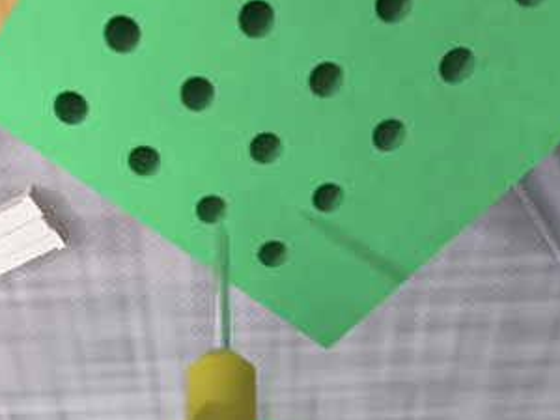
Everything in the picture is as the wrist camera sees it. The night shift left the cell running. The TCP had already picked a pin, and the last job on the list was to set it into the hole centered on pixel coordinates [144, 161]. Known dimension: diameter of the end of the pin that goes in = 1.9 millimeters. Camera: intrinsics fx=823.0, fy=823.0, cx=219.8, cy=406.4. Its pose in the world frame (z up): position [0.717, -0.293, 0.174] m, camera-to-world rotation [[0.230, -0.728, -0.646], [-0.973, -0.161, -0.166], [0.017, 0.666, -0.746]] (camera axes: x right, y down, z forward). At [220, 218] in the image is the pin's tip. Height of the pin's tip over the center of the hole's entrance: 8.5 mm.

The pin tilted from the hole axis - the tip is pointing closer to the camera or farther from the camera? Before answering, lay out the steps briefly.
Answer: If it were straight, the pin would be seen about 29° from end-on
It's seen about 51° from end-on
Its rear end leans 51 - 29 = 22° farther from the camera, so its tip points closer to the camera
Answer: closer

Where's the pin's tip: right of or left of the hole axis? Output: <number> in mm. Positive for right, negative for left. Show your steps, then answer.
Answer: Tip at [220, 218], hole at [144, 161]
Gap along the axis ≈ 8.5 mm
Pushed straight in, it lands at [219, 184]
Its miss has a component of 75.5 px right
Scale that way ≈ 8.09 px/mm
Offset = 75.5 / 8.09 = 9.3 mm
Answer: 9.3

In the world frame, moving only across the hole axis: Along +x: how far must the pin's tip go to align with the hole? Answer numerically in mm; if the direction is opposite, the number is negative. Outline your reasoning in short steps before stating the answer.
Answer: Move right ≈ -9.3 mm, along [0.16, -0.99, 0.00]
Move farther from the camera ≈ -2.6 mm, along [-0.99, -0.16, 0.00]
x: -9.3 × 0.16 + -2.6 × -0.99 = 1.1 mm
Answer: 1.1

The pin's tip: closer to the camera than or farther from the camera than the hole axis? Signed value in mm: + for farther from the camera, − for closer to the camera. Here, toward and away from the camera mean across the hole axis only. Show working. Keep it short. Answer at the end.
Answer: Tip at [220, 218], hole at [144, 161]
Gap along the axis ≈ 8.5 mm
Pushed straight in, it lands at [219, 184]
Its miss has a component of 19.4 px farther from the camera
Scale that way ≈ 7.55 px/mm
Offset = 19.4 / 7.55 = 2.6 mm
Answer: 2.6

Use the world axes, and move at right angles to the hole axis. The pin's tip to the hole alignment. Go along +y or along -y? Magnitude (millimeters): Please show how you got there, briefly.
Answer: Move right ≈ -9.3 mm, along [0.16, -0.99, 0.00]
Move farther from the camera ≈ -2.6 mm, along [-0.99, -0.16, 0.00]
y: -9.3 × -0.99 + -2.6 × -0.16 = 9.6 mm
Answer: +y, 9.6 mm

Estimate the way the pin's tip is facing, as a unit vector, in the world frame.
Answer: [0.37, 0.07, -0.93]

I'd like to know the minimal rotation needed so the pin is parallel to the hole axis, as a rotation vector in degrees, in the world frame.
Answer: [-4, 22, 0]

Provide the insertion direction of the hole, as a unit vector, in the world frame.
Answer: [0.00, 0.00, -1.00]

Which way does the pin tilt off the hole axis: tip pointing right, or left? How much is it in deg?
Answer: left, 1 degree

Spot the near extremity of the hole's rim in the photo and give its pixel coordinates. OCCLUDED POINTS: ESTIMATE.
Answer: [144, 145]

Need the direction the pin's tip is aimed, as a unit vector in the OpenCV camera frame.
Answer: [0.00, -0.90, 0.44]

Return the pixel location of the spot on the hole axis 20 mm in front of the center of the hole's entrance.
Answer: [134, 246]

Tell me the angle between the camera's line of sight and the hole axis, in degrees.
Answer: 25 degrees

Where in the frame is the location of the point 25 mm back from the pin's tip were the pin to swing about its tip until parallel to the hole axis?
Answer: [224, 348]
